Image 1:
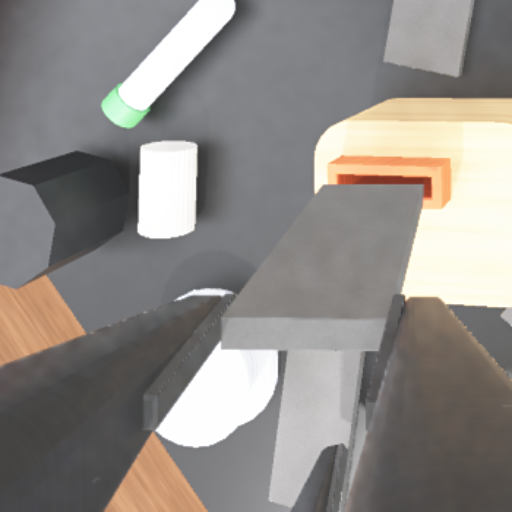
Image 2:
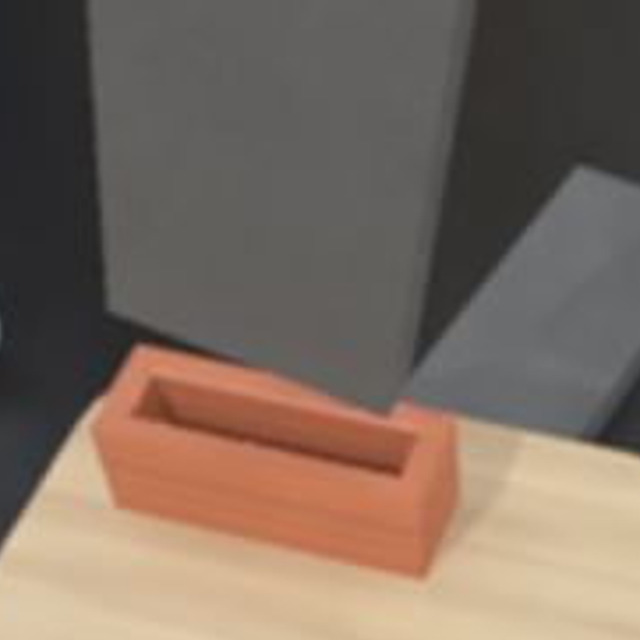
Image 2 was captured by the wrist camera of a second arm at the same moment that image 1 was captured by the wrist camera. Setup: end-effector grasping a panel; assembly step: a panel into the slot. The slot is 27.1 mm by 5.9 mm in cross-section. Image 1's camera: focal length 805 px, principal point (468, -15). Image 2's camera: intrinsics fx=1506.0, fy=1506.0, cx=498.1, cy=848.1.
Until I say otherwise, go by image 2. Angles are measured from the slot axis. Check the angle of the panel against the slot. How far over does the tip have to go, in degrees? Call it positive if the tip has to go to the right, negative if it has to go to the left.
+10°
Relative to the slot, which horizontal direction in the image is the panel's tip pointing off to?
Left
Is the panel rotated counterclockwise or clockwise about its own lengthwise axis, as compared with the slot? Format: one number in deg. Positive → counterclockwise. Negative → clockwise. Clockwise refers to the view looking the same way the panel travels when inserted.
-1
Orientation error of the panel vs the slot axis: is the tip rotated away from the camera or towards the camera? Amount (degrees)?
Away, 6°
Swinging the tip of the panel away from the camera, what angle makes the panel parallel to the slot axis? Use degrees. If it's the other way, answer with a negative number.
-6
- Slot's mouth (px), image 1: (383, 186)
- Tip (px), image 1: (373, 194)
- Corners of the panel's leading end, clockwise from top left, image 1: (323, 183), (423, 184), (423, 204), (323, 203)
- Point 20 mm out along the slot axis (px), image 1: (358, 206)
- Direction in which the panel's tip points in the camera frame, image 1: [0.01, 0.00, 1.00]
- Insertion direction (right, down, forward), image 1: [0.21, -0.01, 0.98]
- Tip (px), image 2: (259, 347)
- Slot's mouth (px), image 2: (272, 421)
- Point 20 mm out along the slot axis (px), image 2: (238, 242)
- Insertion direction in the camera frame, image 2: [0.01, 0.49, 0.87]
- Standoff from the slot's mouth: 8.8 mm
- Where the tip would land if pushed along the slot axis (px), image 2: (273, 420)
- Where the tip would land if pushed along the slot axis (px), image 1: (383, 185)
